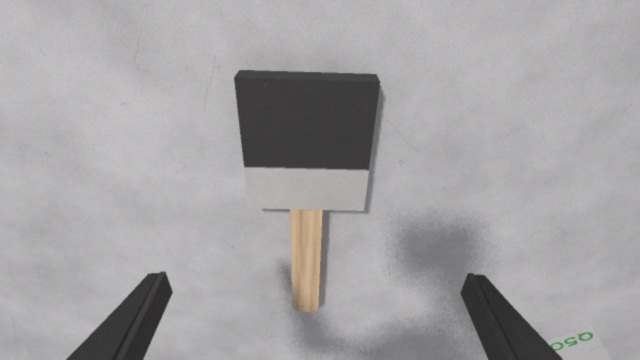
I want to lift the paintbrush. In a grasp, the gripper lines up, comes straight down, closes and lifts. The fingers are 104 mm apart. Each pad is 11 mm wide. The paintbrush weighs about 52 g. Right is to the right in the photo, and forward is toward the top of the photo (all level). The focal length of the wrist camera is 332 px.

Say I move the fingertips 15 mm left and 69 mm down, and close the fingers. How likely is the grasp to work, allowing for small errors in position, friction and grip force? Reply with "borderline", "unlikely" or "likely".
likely

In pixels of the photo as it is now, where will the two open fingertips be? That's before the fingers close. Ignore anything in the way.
[190, 175] and [387, 176]

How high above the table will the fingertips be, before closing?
9 mm
